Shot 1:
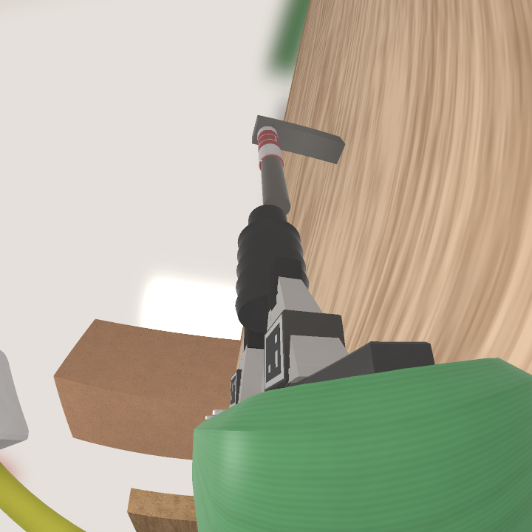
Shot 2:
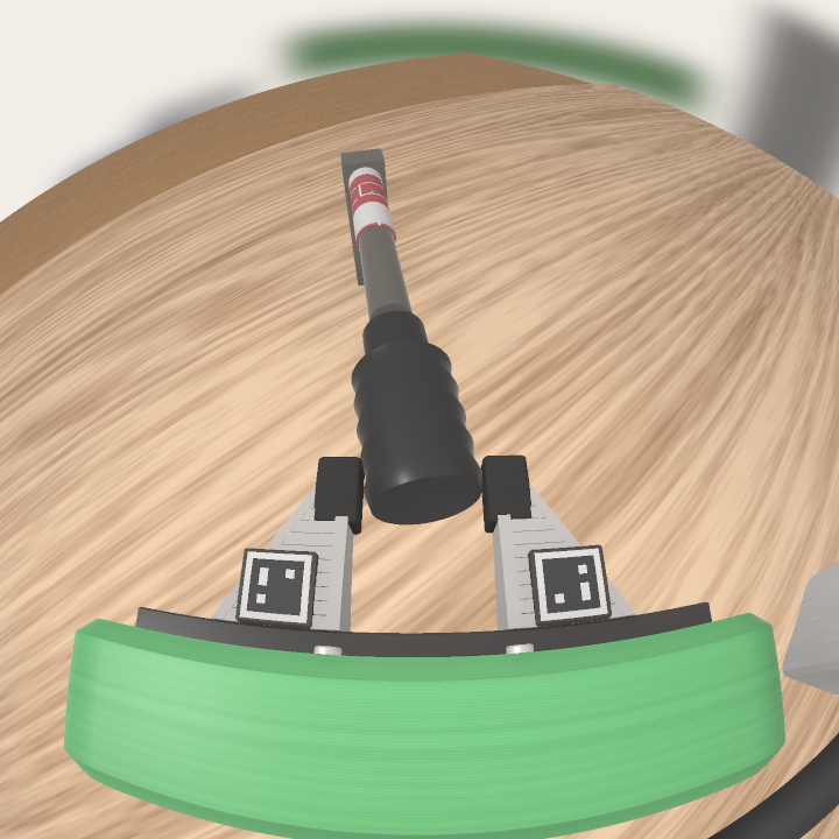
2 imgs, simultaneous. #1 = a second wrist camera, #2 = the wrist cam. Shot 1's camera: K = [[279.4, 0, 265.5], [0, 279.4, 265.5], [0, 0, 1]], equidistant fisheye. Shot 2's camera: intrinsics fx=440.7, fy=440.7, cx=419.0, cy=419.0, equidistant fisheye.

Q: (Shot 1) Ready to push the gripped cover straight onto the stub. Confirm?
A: No. Move the gripped cover 5.8 mm right and 1.5 mm to the far side. Then push it straight on.
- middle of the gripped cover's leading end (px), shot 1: (267, 220)
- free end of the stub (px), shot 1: (276, 207)
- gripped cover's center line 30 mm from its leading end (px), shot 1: (270, 260)
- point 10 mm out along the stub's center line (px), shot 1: (278, 218)
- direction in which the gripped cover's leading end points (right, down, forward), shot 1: [-0.04, -0.72, 0.69]
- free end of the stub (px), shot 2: (391, 320)
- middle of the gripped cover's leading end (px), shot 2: (393, 333)
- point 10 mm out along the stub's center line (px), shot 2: (395, 340)
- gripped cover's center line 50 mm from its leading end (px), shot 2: (420, 468)
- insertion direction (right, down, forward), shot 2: [-0.17, -0.81, 0.56]
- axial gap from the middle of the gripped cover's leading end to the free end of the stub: 12.9 mm
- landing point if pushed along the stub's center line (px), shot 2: (388, 308)
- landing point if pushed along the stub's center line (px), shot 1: (266, 206)
